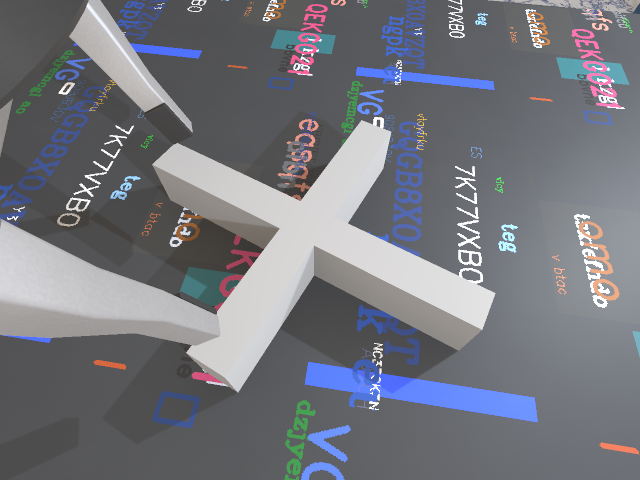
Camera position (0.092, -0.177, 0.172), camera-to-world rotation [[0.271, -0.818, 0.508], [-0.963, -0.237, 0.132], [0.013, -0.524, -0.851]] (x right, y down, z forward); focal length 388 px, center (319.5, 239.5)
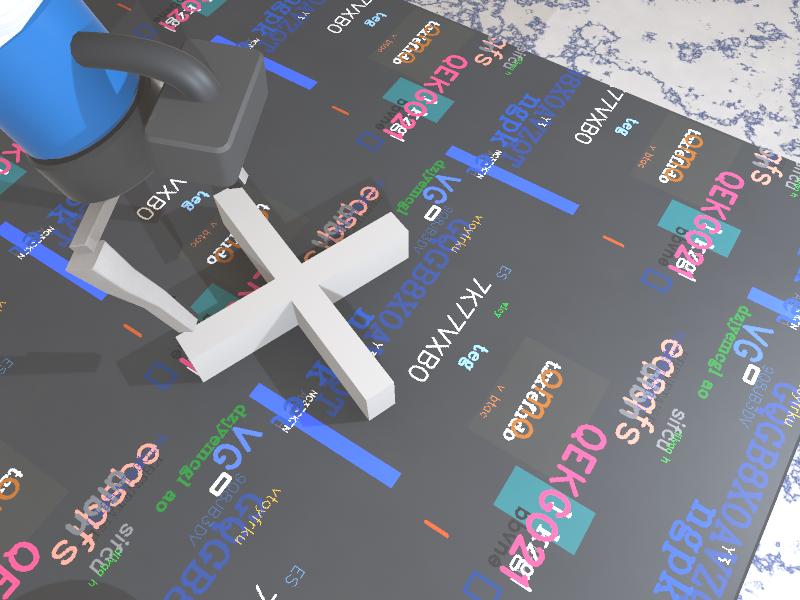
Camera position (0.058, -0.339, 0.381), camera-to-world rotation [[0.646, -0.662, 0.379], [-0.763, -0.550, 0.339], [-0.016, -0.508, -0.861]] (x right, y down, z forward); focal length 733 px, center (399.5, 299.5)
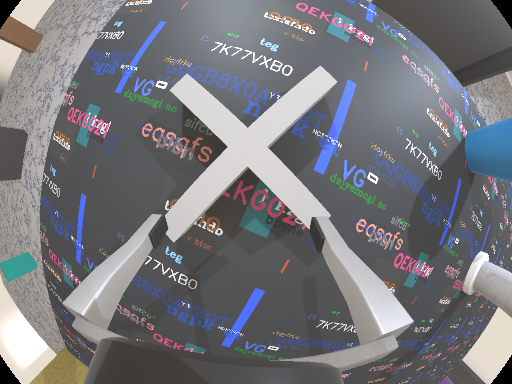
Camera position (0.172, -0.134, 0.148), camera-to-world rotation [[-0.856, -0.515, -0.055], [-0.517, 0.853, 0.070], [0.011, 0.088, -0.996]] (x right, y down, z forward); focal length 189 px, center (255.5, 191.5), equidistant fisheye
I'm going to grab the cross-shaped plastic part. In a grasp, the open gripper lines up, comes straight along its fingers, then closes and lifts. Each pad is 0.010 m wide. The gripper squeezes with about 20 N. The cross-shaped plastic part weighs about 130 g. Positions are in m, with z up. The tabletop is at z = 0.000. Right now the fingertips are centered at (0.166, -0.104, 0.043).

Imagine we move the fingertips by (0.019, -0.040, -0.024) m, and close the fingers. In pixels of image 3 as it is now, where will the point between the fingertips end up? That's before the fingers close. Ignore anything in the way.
(245, 151)

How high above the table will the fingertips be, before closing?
0.018 m

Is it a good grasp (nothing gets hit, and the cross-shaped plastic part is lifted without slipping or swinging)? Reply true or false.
true
